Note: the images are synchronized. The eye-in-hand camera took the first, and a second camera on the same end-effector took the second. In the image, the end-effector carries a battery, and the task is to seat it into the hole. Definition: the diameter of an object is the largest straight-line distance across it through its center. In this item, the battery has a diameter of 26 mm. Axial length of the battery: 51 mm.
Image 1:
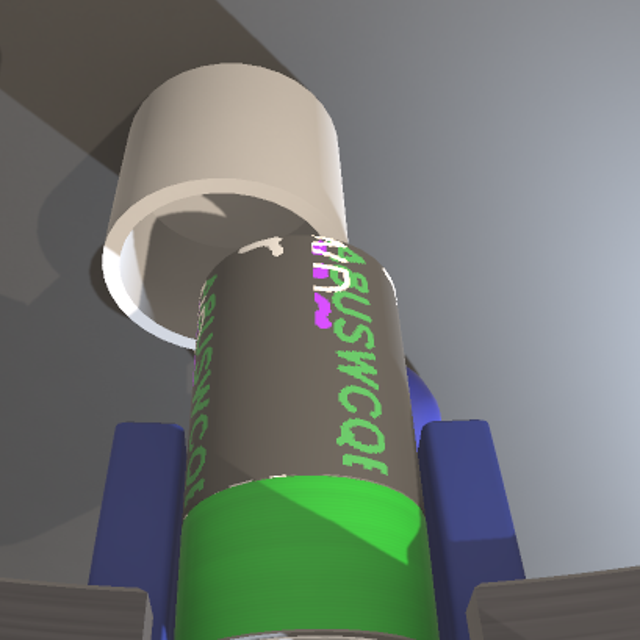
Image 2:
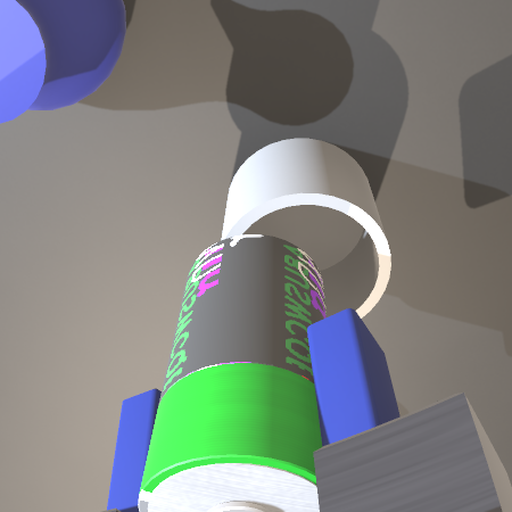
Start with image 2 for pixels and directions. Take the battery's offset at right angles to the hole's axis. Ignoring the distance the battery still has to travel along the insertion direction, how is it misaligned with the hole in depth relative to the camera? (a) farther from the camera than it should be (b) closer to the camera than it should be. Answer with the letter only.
a

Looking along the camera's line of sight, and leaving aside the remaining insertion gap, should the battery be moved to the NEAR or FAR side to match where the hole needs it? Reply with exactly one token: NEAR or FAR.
NEAR

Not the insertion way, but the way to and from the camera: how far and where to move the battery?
3 mm closer to the camera

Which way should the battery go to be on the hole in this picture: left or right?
right

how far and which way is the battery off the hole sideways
10 mm left
